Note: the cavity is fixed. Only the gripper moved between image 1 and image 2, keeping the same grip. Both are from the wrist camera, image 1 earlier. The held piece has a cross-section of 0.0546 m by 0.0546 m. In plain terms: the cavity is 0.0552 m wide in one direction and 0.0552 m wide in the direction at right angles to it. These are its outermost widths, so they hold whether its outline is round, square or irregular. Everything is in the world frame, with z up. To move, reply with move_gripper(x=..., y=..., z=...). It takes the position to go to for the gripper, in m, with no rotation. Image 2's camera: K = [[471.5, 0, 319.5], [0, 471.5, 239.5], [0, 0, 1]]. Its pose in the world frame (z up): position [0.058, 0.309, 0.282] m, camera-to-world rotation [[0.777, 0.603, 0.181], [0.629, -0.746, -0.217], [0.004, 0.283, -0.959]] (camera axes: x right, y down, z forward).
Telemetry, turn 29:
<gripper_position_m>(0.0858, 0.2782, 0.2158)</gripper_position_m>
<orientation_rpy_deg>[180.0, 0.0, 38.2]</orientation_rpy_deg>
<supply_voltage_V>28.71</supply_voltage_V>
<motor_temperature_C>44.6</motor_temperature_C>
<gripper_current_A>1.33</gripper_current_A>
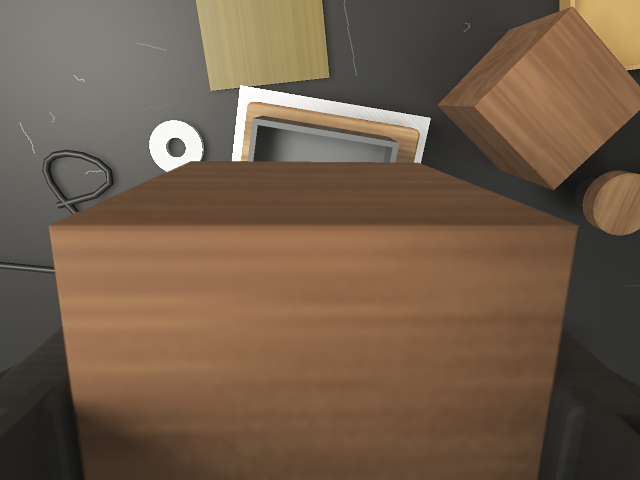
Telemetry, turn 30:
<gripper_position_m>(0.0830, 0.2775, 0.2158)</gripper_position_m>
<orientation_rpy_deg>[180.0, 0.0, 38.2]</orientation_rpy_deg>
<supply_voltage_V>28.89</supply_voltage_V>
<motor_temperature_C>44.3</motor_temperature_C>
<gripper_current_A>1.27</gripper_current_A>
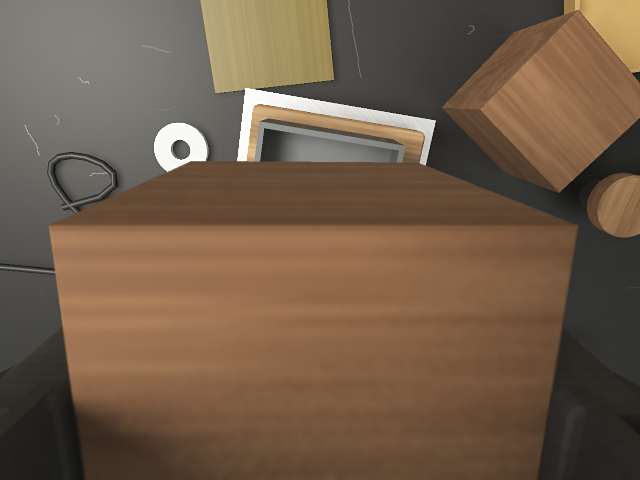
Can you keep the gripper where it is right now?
move_gripper(x=0.0830, y=0.2775, z=0.2158)
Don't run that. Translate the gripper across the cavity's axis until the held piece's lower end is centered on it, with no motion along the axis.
move_gripper(x=0.0870, y=0.2797, z=0.2158)
